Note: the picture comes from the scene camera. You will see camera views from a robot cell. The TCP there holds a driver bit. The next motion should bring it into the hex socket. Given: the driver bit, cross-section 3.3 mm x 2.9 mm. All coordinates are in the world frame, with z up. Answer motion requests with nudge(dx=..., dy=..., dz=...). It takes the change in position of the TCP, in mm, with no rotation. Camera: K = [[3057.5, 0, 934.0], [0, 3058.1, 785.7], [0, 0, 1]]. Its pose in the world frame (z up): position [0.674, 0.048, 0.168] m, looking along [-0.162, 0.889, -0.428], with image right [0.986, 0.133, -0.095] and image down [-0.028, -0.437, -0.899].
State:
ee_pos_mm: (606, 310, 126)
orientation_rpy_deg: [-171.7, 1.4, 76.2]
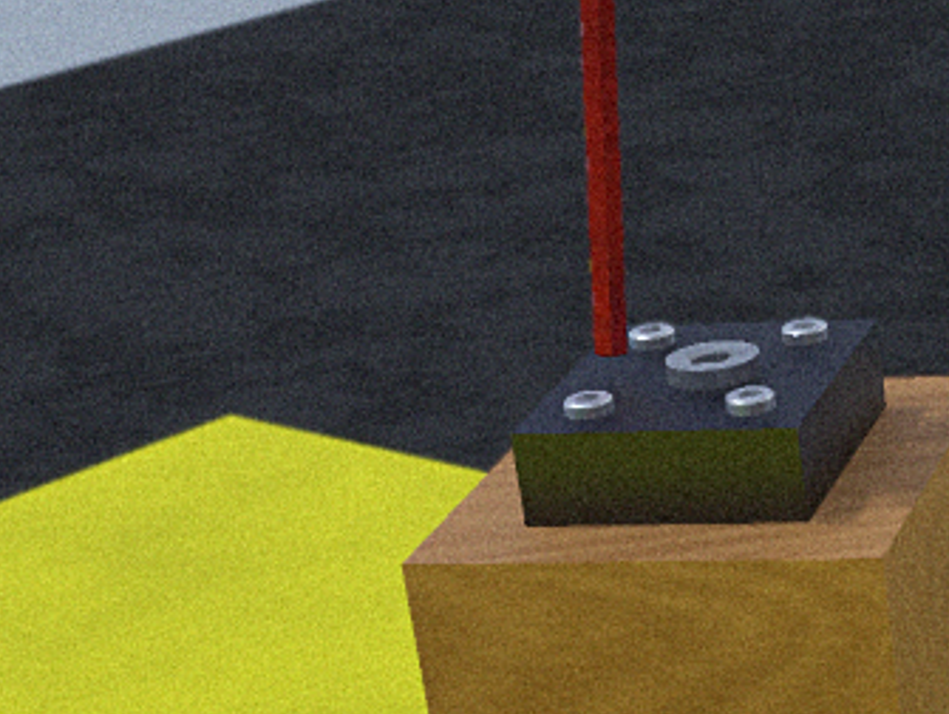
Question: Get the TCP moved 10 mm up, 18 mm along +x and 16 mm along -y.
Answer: nudge(dx=18, dy=-16, dz=10)
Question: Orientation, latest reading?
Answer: [-171.7, 1.4, 76.2]
